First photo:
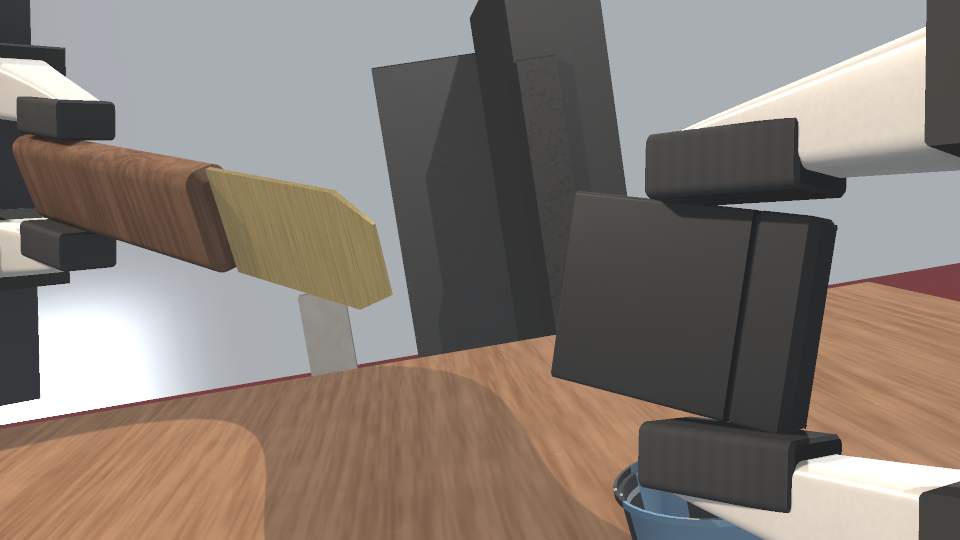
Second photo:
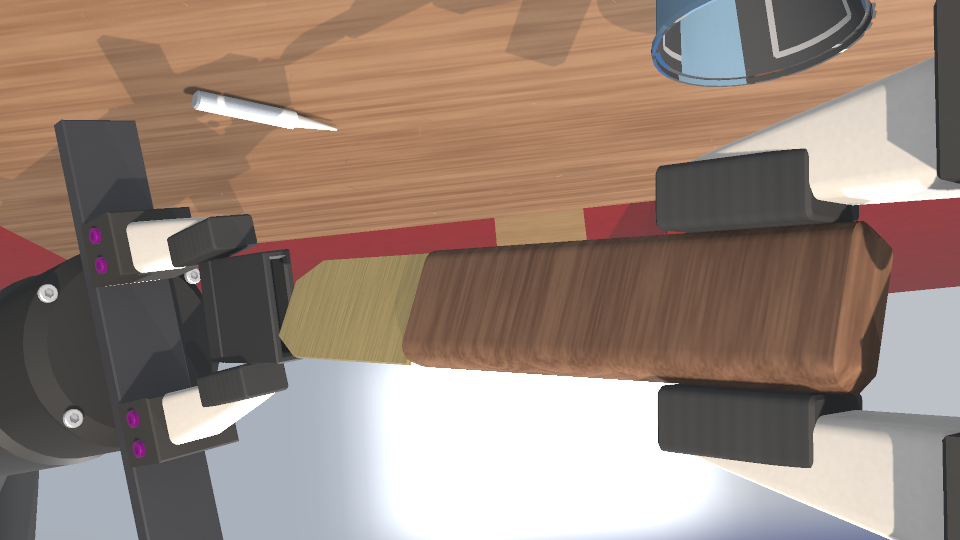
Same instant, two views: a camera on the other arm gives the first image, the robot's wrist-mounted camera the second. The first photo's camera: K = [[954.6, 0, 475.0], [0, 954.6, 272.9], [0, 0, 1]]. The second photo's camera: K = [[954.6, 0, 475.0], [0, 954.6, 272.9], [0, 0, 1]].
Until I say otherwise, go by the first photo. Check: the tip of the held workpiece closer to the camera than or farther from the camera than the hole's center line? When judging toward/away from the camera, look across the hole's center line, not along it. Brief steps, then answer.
The first photo: tip at (382, 260), hole at (575, 284)
The second photo: tip at (288, 308), hole at (283, 306)
Let g be the gap along the axis, d the offset away from the first photo's camera, and s the offset downward in the first photo
s ≈ 1.7 mm
In the first photo it looks 28.2 mm out along the axis: 0.83 g - 0.56 d = 28.2
In the second photo it looks 0.9 mm out along the axis: 0.5 g + 0.85 d - 0.14 s = 0.9
Solving: g = 25.0 mm, d = -13.3 mm
Final answer: closer
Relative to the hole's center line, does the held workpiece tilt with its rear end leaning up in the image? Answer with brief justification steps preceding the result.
Tip at (382, 260)
50 mm back along its center line: (199, 214)
If it were straight, that would be at (191, 223)
The difference has a component of 10.0 px up in the image
At about 5.54 px/mm, that's 10.0 / 5.54 = 1.8 mm
Its rear end leans asin(1.8 / 50) = 2° that way, so its tip points down in the image
Final answer: yes
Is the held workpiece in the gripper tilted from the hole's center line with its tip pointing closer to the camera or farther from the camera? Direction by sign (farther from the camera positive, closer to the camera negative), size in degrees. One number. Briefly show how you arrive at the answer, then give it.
Tip at (382, 260)
50 mm back along its center line: (199, 214)
If it were straight, that would be at (191, 223)
The difference has a component of 6.2 px farther from the camera
At about 4.84 px/mm, that's 6.2 / 4.84 = 1.3 mm
Its rear end leans asin(1.3 / 50) = 1° that way, so its tip points closer to the camera
Final answer: -1
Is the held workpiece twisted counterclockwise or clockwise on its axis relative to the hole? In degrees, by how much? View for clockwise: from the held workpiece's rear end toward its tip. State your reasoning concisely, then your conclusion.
Across its tip, its midline runs from (374, 224) to (391, 295)
Matched to the hole, that would run from (388, 220) to (377, 299)
So it's rolled about 28° clockwise
Final answer: 28° clockwise
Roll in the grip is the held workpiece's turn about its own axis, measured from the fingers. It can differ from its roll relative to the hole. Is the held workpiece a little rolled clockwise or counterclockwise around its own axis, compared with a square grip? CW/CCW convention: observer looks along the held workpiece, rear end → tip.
clockwise
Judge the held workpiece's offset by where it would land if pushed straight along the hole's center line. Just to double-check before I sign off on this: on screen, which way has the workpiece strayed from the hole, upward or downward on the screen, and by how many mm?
Downward, 1.7 mm
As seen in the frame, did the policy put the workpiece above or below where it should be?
Below
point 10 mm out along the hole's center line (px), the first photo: (520, 274)
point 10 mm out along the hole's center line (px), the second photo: (307, 304)
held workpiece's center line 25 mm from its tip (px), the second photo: (363, 308)
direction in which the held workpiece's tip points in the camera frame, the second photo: [-0.69, 0.03, 0.72]
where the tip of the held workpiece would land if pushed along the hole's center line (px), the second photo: (229, 312)
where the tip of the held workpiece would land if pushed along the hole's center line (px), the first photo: (515, 286)
